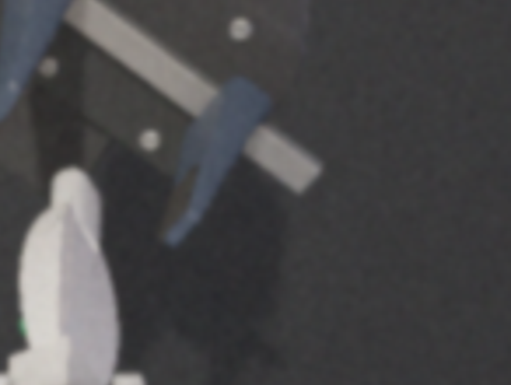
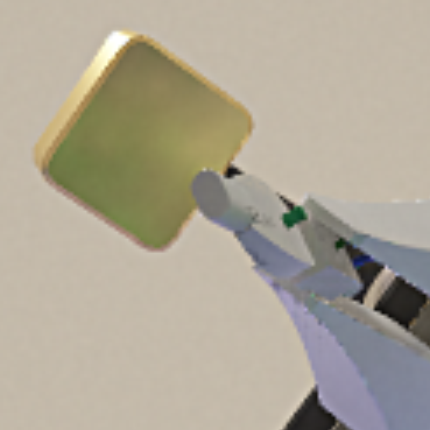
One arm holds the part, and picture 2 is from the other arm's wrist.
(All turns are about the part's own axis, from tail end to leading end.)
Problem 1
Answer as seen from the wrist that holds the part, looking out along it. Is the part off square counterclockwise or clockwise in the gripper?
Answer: counterclockwise
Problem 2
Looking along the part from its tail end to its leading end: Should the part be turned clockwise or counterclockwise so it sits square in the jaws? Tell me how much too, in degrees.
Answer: clockwise, 26.2°
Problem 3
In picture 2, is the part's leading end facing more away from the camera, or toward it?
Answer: toward
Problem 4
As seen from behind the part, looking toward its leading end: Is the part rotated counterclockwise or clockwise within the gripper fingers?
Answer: counterclockwise
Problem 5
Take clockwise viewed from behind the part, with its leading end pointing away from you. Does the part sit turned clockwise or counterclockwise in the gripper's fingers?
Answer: counterclockwise
